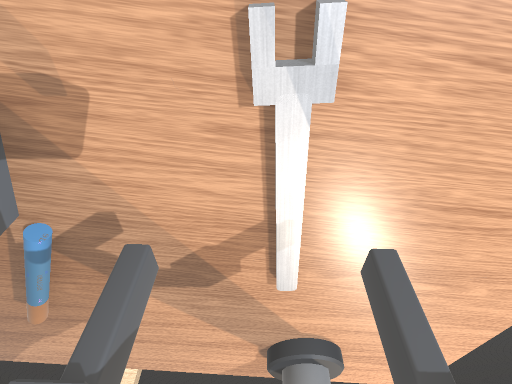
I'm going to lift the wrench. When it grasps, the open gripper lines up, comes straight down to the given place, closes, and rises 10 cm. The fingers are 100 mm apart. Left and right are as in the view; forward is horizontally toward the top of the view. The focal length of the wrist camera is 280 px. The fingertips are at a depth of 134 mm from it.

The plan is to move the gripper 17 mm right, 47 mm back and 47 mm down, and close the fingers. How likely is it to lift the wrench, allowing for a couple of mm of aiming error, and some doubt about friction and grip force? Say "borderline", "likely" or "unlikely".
likely
